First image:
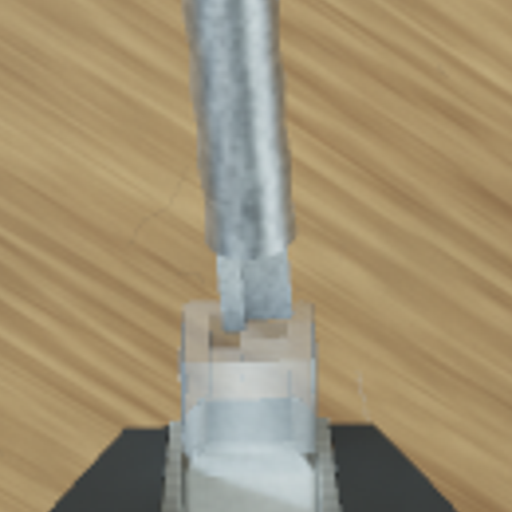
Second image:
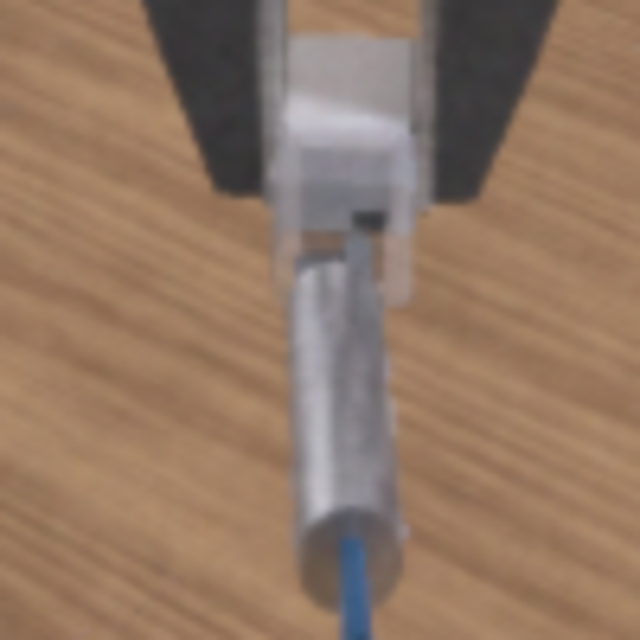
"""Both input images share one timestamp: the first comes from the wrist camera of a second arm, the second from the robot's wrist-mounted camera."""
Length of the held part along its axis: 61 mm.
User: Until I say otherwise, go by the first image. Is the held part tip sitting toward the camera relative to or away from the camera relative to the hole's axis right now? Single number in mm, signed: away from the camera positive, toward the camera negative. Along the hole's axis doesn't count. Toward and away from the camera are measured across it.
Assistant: 1
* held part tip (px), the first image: (258, 315)
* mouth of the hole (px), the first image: (248, 330)
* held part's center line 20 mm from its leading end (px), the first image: (236, 68)
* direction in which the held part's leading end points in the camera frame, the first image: [0.07, 0.93, 0.35]
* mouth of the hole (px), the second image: (342, 246)
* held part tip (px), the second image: (330, 265)
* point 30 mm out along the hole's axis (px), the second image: (327, 506)
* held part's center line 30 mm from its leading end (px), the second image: (347, 529)
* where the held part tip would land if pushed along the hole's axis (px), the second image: (331, 260)
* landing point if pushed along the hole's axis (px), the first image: (258, 322)
